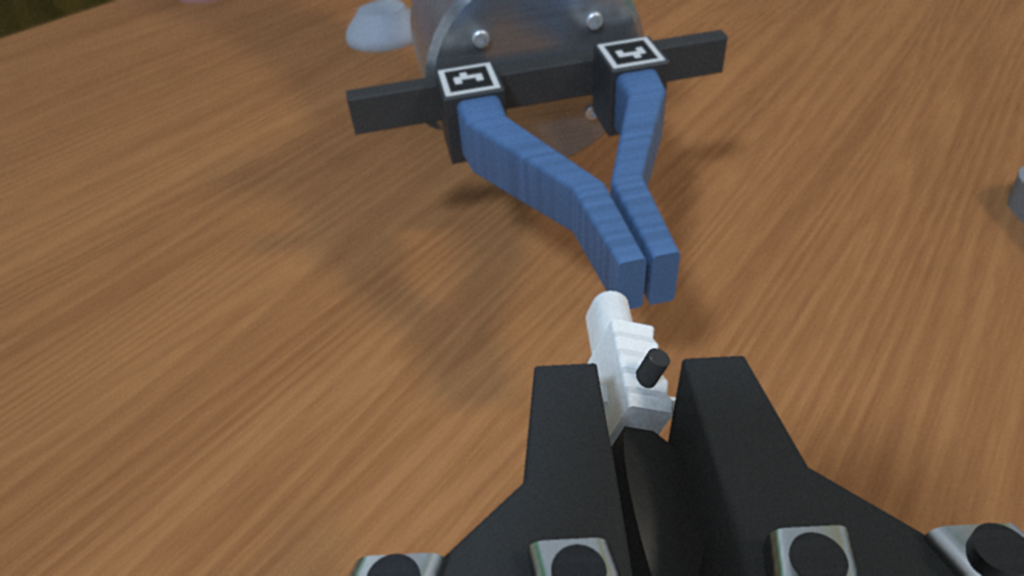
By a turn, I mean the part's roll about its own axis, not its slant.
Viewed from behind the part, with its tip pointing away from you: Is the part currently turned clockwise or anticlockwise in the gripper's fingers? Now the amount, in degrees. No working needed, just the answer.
clockwise, 19°

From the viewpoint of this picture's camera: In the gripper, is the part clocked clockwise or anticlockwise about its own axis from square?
clockwise

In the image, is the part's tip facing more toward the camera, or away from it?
away
